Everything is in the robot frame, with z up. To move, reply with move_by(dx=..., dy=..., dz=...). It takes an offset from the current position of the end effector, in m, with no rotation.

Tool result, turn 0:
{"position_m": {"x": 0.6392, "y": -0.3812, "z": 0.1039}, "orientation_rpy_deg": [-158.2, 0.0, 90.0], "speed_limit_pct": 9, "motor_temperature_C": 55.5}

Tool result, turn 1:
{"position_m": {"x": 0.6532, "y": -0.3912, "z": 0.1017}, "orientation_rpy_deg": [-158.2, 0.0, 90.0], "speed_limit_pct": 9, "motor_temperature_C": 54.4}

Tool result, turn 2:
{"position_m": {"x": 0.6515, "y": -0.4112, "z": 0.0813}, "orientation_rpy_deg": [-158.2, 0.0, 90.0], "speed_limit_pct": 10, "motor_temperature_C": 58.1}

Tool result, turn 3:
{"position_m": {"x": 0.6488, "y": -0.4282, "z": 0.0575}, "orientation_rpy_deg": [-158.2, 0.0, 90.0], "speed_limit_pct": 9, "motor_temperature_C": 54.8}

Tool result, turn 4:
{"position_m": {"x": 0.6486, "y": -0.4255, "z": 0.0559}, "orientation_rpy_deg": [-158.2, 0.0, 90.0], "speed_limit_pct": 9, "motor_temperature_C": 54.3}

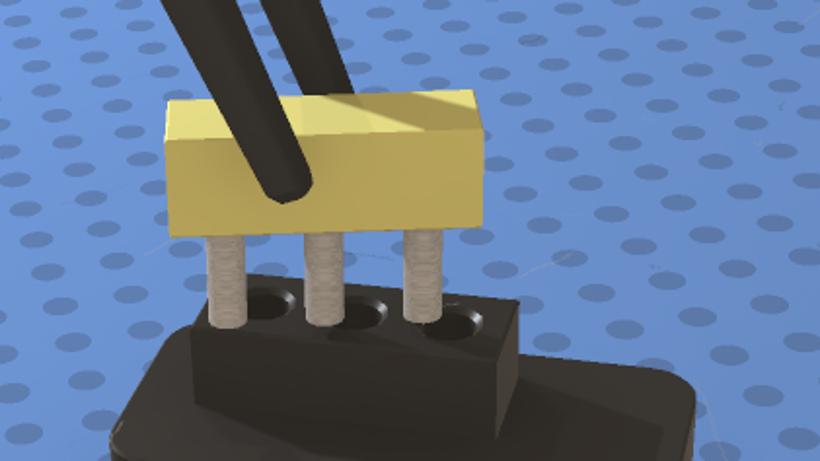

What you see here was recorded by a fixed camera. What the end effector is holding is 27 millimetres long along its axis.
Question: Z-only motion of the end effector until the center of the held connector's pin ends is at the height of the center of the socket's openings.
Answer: move_by(dx=0.0000, dy=0.0000, dz=-0.0018)
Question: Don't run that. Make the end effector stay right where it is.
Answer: move_by(dx=0.0000, dy=0.0000, dz=0.0000)
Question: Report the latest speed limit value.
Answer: 9%
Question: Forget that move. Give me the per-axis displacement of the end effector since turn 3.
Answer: {"x": -0.0002, "y": 0.0027, "z": -0.0016}
